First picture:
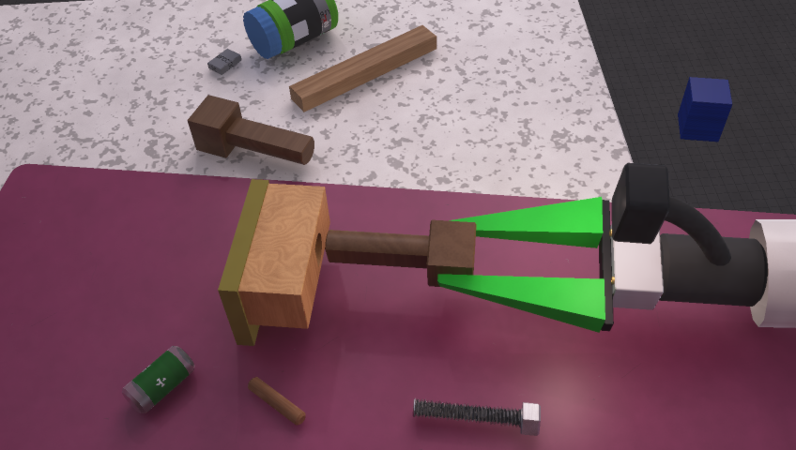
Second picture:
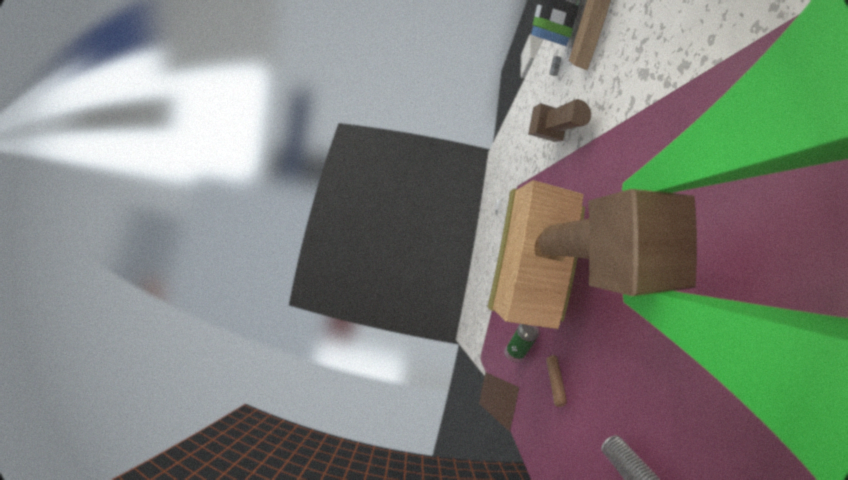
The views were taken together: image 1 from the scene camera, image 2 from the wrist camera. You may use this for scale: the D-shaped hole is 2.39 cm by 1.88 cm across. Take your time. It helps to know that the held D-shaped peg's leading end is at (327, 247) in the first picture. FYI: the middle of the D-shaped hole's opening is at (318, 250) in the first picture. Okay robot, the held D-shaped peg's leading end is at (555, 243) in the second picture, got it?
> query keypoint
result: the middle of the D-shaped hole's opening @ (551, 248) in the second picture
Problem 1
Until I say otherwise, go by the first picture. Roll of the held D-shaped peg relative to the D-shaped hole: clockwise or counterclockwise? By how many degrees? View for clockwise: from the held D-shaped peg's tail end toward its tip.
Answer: Counterclockwise, 12°
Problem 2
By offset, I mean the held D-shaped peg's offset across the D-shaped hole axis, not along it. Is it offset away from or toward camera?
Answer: Away
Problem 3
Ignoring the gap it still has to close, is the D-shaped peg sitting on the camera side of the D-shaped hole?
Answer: No
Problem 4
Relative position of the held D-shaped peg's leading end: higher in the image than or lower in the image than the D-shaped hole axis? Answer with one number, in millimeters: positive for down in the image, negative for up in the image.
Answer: -2.7
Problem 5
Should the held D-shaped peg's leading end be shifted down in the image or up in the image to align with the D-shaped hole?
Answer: Down
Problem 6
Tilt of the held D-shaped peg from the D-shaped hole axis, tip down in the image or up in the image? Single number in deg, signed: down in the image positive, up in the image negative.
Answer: 0
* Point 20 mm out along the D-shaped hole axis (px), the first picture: (347, 252)
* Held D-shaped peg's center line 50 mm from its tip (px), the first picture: (401, 251)
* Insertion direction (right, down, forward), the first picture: [-0.99, -0.06, 0.09]
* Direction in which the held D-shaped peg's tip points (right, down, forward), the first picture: [-0.99, -0.06, 0.09]
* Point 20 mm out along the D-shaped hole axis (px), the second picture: (564, 248)
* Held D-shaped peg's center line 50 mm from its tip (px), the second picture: (598, 242)
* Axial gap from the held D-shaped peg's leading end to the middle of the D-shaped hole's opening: 6.0 mm
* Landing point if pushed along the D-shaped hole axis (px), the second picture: (552, 243)
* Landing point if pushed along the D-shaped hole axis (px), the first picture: (319, 246)
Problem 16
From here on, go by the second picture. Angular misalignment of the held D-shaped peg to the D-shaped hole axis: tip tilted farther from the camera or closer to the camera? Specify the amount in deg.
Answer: 0°
